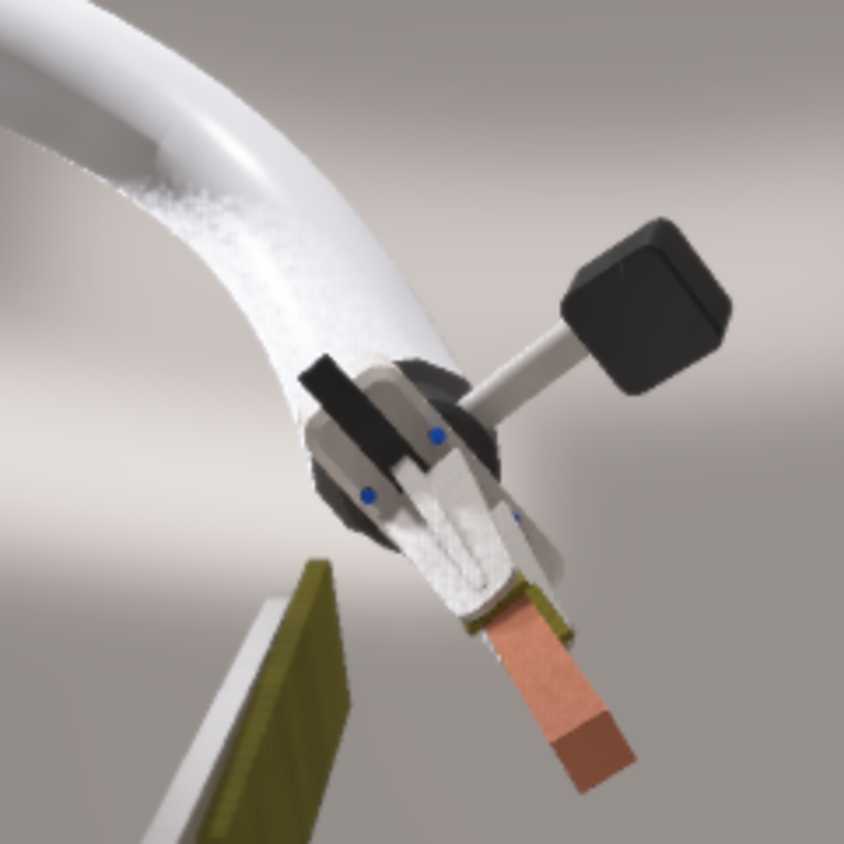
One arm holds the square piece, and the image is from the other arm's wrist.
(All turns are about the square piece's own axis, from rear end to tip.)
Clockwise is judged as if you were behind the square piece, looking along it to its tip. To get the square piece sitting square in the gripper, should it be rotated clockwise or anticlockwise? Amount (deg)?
clockwise, 11 deg

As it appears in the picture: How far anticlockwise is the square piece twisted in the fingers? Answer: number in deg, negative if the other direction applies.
-11

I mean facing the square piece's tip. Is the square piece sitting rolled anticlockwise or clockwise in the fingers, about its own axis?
clockwise

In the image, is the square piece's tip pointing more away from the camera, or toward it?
toward

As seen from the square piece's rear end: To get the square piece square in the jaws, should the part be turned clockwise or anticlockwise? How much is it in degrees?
clockwise, 11 deg
